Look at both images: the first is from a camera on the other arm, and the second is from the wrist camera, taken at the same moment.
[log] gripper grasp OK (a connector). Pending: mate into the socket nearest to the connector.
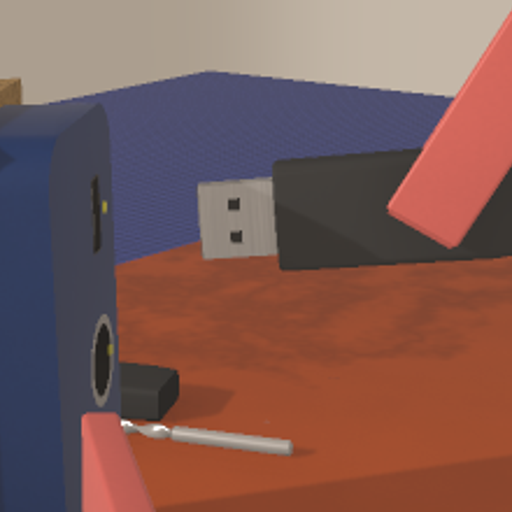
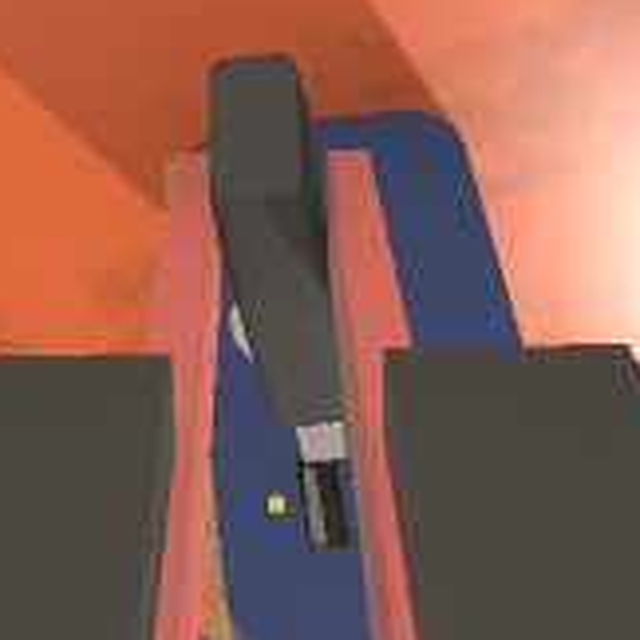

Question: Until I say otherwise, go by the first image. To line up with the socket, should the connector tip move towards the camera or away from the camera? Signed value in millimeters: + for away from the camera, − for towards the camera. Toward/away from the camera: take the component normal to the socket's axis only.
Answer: 1
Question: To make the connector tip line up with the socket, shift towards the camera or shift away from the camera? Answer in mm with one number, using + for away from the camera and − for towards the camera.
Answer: 1
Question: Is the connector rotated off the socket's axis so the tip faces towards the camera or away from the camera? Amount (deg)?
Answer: 4° towards
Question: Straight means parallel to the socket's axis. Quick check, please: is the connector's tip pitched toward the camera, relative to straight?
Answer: Yes
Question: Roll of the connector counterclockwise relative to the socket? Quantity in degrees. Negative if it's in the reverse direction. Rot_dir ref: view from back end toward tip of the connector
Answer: -6
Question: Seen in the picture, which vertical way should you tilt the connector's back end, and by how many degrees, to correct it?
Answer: Down, 5°
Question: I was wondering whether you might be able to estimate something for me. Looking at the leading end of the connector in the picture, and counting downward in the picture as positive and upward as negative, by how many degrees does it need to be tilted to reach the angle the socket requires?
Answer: -5°
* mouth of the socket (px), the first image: (96, 214)
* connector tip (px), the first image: (200, 221)
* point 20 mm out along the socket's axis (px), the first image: (216, 216)
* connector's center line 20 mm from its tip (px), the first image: (327, 212)
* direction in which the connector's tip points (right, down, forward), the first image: [-0.96, 0.06, 0.27]
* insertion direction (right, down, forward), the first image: [-0.94, -0.03, 0.34]
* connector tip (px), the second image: (322, 409)
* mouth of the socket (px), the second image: (321, 500)
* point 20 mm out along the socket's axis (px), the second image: (315, 402)
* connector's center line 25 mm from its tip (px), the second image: (291, 283)
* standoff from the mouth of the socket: 17 mm
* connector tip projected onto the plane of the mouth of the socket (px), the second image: (327, 494)
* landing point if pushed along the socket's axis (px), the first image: (95, 219)
